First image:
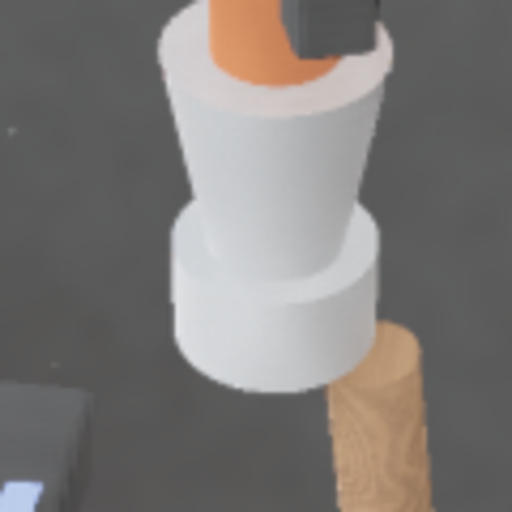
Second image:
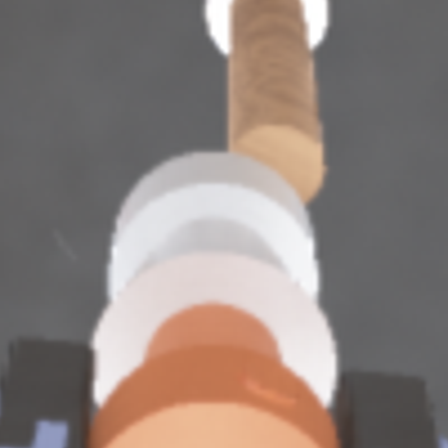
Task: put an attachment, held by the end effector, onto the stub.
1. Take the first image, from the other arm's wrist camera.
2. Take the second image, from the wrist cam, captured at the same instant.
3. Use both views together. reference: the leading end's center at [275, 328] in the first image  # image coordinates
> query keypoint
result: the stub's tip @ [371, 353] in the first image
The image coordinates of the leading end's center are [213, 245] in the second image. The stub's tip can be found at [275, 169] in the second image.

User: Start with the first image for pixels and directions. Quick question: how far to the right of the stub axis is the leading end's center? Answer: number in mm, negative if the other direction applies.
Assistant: -9.8

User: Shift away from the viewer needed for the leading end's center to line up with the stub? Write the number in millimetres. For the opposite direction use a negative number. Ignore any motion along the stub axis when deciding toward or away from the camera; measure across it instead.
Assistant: -4.3
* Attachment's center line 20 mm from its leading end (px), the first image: [275, 176]
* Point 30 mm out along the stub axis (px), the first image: [348, 125]
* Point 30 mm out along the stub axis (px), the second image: [281, 292]
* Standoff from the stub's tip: 1.2 mm
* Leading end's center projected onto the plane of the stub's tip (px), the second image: [213, 240]
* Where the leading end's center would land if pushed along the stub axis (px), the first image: [276, 337]
